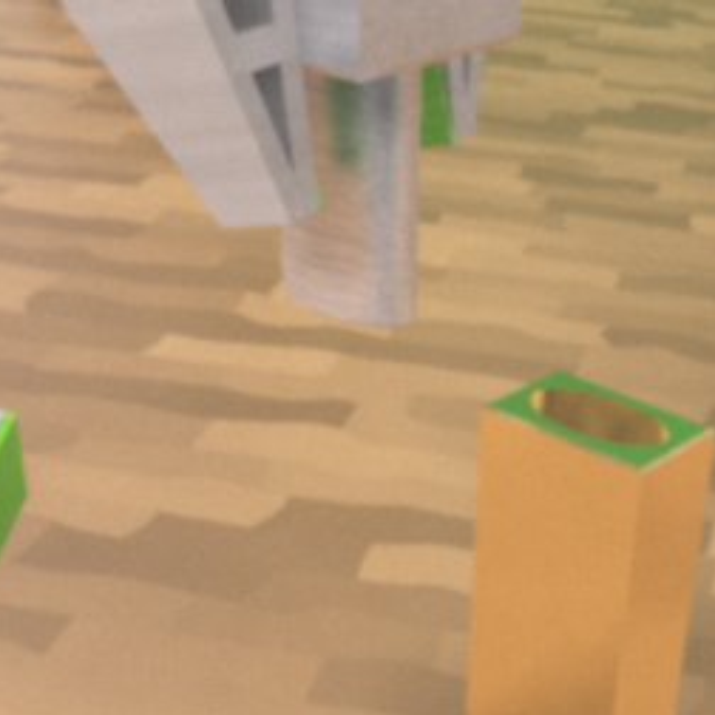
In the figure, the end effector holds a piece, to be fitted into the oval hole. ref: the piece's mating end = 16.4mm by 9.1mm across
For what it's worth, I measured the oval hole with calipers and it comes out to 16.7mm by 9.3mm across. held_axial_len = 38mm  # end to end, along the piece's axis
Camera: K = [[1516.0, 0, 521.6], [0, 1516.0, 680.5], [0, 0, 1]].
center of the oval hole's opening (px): [598, 416]
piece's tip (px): [349, 304]
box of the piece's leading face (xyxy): [287, 282, 412, 328]
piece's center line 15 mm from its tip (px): [348, 157]
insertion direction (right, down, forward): [-0.06, 0.81, 0.58]
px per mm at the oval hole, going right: 9.5
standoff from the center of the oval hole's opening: 9.2 mm
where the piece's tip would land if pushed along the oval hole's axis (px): [349, 386]
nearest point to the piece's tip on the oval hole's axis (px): [606, 333]
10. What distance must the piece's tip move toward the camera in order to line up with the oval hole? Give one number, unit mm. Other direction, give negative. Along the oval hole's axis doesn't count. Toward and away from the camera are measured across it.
4.1
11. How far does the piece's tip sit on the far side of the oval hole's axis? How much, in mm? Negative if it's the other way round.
4.1
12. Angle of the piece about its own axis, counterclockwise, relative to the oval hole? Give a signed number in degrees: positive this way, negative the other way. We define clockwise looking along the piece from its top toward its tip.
2
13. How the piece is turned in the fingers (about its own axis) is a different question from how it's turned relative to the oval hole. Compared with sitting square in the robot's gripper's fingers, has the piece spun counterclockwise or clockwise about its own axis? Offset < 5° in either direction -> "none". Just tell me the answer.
clockwise
